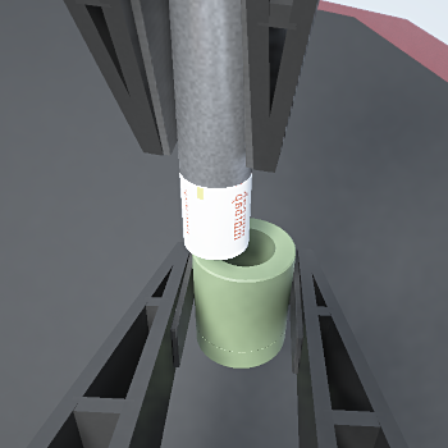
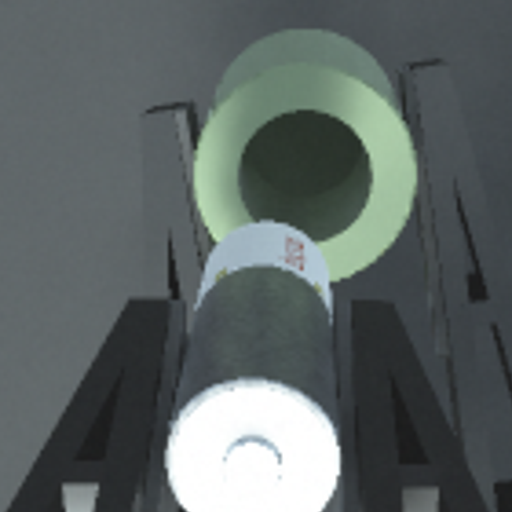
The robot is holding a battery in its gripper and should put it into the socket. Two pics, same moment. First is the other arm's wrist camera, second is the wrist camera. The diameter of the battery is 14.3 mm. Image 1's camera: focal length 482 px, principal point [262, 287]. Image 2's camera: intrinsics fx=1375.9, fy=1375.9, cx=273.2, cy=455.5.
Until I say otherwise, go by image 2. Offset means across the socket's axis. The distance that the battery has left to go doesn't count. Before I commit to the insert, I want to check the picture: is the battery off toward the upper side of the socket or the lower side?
It's off toward the lower side in the picture.

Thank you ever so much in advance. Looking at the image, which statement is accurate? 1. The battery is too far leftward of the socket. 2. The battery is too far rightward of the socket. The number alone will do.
1

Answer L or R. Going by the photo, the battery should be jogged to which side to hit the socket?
R

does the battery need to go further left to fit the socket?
no
